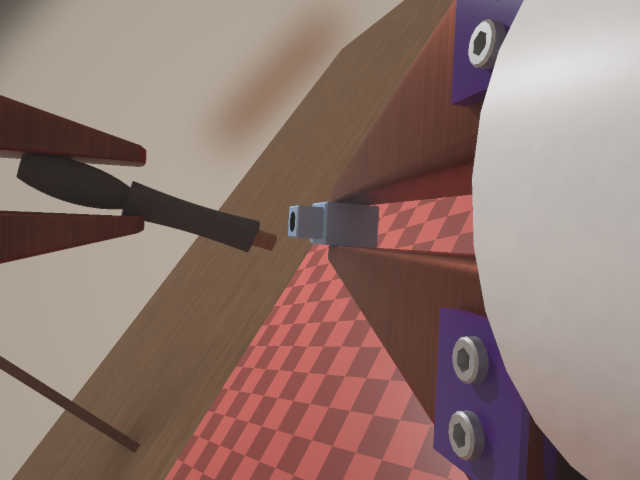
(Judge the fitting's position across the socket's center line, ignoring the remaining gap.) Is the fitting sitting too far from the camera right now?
Yes
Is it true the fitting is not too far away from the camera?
No
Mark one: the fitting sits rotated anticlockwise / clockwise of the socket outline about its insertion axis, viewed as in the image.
clockwise
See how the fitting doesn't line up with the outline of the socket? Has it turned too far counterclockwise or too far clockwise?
clockwise
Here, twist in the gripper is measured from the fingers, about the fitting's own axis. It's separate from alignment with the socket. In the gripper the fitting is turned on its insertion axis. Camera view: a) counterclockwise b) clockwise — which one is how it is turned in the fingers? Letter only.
b
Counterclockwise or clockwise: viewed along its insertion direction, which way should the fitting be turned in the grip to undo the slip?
It should be turned counterclockwise in the grip.
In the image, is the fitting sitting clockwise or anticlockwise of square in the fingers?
clockwise
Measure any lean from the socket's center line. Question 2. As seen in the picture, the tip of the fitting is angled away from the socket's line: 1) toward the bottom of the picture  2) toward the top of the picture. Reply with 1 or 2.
1
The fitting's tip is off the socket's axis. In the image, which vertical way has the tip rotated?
Down
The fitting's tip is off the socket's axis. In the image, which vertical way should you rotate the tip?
Up
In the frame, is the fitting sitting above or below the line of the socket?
Below
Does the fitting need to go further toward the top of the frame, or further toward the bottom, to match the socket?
Further toward the top
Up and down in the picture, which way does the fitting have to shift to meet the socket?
Up
